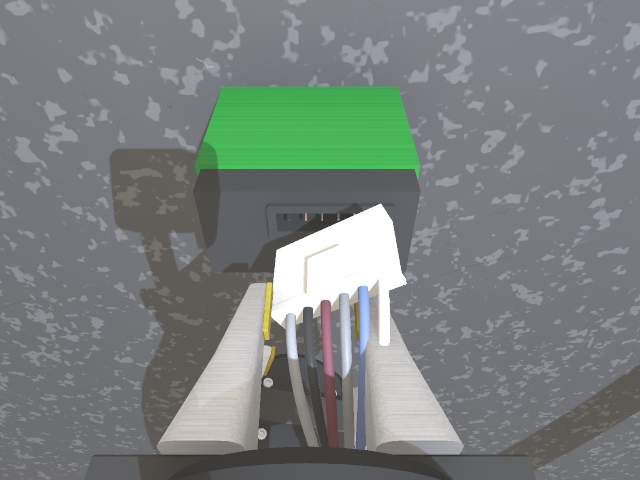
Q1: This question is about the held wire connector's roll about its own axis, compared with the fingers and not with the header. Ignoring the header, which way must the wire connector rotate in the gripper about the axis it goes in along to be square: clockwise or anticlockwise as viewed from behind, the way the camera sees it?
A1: clockwise
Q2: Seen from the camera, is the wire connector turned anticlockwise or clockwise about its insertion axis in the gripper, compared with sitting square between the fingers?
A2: Anticlockwise
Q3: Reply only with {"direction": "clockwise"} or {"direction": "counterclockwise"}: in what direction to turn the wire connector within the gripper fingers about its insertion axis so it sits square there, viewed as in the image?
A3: {"direction": "clockwise"}
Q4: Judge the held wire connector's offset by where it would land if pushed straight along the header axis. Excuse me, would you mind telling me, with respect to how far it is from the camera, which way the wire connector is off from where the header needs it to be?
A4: Too near the camera
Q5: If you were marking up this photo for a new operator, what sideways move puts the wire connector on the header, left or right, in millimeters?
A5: Left, 0.7 mm
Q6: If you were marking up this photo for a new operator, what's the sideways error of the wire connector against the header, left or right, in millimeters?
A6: Right, 0.7 mm
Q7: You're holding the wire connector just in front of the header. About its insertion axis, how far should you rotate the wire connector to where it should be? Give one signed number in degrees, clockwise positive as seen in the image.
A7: +30.9°
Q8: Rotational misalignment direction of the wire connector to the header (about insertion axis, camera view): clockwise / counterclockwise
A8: counterclockwise
